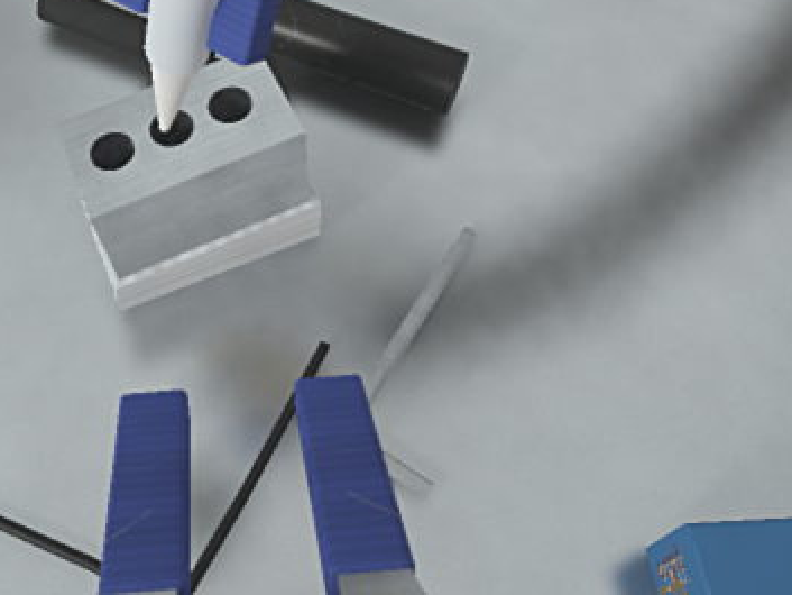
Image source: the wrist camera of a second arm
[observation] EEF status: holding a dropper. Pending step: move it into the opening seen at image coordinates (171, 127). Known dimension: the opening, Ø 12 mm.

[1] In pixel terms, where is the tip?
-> (164, 127)
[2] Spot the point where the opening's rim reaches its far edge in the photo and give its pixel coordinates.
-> (166, 110)
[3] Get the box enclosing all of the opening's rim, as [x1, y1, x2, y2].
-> [149, 109, 194, 147]
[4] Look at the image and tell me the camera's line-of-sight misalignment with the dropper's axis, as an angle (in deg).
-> 28
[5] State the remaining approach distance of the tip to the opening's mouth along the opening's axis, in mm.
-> 21.2 mm
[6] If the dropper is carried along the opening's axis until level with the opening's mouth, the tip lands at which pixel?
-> (178, 174)
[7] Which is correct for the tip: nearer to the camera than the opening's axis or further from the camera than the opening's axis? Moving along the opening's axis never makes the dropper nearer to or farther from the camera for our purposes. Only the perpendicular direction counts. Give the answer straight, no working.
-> Nearer
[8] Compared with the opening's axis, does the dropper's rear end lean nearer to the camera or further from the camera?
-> Nearer
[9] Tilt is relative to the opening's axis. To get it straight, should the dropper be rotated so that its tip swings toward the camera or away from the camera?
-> Toward the camera
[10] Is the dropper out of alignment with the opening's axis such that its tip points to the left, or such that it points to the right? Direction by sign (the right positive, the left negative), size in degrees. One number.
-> -12
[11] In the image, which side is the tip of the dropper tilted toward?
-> Left
